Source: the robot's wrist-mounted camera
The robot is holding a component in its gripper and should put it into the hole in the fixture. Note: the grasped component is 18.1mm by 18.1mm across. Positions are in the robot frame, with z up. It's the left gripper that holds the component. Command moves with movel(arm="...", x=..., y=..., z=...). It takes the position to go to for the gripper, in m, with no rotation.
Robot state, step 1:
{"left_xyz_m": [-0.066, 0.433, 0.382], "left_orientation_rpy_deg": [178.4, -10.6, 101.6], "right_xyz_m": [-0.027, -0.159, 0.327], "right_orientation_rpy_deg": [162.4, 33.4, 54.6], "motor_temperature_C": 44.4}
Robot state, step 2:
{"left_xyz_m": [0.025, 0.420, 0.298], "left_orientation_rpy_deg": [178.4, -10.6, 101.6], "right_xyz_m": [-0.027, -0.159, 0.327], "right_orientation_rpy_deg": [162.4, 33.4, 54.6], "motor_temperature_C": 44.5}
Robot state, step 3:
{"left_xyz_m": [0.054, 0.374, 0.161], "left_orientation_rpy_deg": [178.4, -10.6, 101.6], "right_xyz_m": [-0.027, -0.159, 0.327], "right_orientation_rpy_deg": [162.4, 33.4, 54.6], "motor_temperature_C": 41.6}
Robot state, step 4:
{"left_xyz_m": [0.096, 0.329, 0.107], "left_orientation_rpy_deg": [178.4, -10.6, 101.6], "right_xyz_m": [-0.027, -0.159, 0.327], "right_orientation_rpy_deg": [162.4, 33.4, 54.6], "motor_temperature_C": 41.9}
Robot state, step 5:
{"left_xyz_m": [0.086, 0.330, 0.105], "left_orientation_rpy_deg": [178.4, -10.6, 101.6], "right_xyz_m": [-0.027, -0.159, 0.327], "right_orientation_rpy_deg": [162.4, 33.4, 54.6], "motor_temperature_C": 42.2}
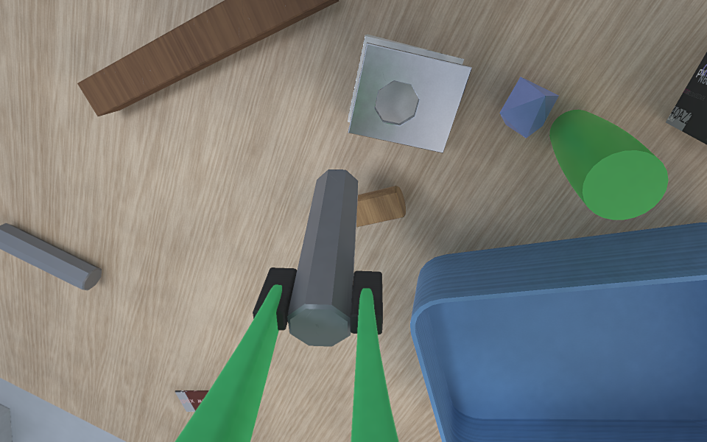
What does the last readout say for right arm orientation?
[162.4, 33.4, 54.6]
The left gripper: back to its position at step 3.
movel(arm="left", x=0.054, y=0.374, z=0.161)
